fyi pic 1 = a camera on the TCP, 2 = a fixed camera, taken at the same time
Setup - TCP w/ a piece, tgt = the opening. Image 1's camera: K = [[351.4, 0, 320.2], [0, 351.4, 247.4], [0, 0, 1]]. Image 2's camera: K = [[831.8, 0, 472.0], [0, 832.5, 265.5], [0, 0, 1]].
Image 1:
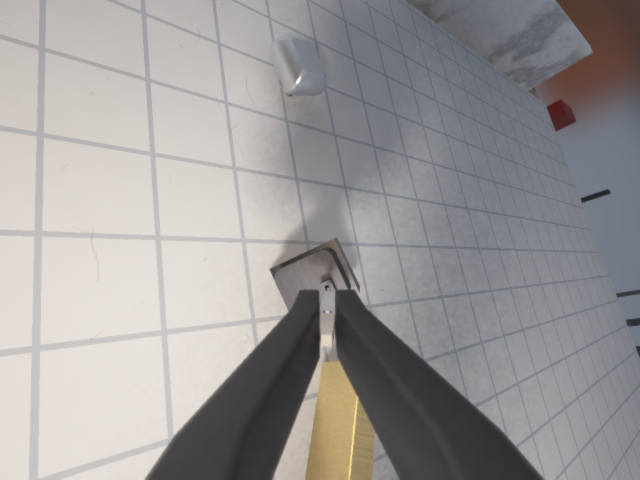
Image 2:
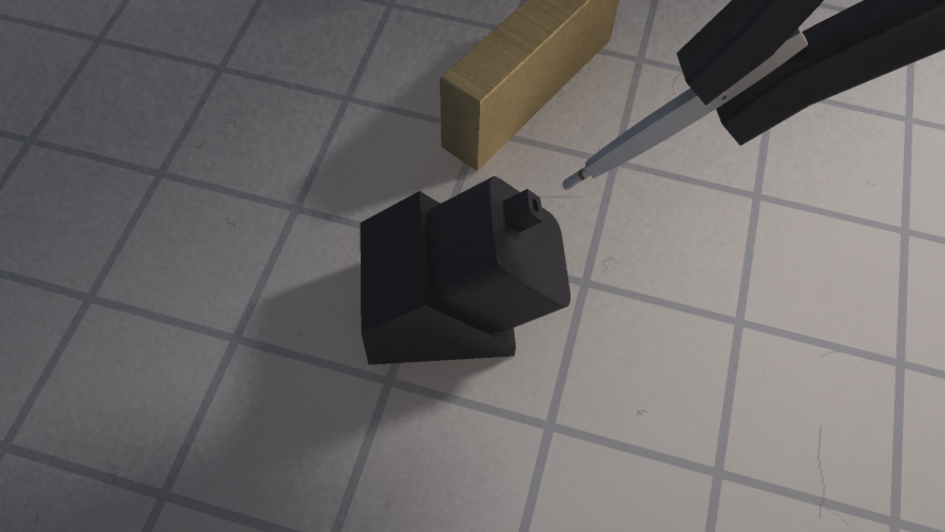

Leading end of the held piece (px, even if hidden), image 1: (328, 291)
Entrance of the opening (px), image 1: (327, 288)
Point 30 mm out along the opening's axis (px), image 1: (321, 298)
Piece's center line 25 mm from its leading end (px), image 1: (328, 303)
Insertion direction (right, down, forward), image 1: [0.12, -0.05, 0.99]
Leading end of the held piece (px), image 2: (564, 185)
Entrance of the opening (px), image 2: (535, 205)
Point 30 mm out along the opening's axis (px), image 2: (623, 163)
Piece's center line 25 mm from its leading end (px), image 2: (636, 140)
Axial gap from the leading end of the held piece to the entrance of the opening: 11.8 mm
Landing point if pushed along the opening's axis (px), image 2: (531, 201)
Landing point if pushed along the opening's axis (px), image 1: (331, 287)
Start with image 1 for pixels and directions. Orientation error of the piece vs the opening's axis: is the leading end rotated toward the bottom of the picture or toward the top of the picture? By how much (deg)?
3° up
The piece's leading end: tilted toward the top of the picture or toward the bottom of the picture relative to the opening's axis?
Up
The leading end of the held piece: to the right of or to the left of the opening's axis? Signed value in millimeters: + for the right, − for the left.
2.0
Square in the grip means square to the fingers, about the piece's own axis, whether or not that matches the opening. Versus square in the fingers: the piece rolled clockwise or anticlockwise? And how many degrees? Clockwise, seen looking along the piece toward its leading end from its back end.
Hard to tell from this view: probably between 6° clockwise and 25° anticlockwise. I'd look again from closer, or from another side.
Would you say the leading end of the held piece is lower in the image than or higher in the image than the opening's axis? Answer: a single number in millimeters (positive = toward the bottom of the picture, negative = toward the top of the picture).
-0.6
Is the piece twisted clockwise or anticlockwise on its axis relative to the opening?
Clockwise
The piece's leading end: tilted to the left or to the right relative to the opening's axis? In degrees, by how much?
5° left
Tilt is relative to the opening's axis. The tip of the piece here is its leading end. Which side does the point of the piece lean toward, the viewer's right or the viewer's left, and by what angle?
The viewer's left, 5°
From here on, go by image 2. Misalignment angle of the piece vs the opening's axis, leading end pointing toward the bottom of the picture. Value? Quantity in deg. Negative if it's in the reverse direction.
6
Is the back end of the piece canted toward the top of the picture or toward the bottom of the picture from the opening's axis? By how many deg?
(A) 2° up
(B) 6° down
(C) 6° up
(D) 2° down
C
